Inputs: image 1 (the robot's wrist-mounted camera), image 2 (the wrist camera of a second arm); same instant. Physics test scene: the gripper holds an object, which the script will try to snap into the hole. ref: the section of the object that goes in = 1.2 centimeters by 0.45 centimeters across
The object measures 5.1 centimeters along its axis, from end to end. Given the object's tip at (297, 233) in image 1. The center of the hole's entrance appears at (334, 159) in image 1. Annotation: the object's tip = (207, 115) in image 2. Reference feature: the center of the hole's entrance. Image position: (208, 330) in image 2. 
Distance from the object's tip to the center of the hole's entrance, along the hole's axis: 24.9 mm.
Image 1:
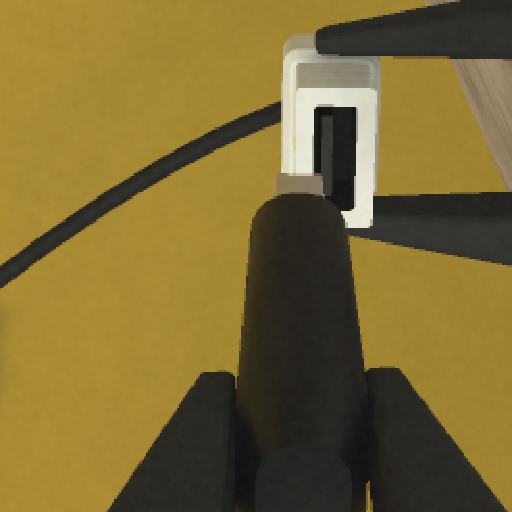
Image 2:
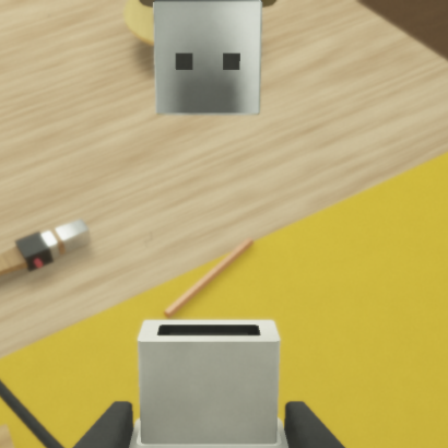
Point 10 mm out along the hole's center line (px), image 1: (338, 185)
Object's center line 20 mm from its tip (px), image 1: (298, 316)
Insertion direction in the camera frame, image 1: [-0.01, -0.33, 0.94]
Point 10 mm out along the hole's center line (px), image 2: (208, 248)
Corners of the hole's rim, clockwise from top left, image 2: (159, 324), (258, 324), (261, 336), (156, 336)
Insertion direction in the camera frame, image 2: [0.00, 0.96, 0.29]
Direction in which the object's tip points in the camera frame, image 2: [0.00, 0.96, 0.29]
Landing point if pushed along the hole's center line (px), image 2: (207, 320)
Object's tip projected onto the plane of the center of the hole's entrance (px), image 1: (294, 159)
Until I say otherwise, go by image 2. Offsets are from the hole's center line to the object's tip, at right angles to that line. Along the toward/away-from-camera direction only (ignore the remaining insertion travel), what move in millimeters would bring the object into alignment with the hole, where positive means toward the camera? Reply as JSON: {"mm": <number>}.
{"mm": 4.5}
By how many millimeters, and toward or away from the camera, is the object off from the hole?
4.5 mm away from the camera.
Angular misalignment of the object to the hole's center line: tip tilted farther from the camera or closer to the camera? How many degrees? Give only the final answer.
0°
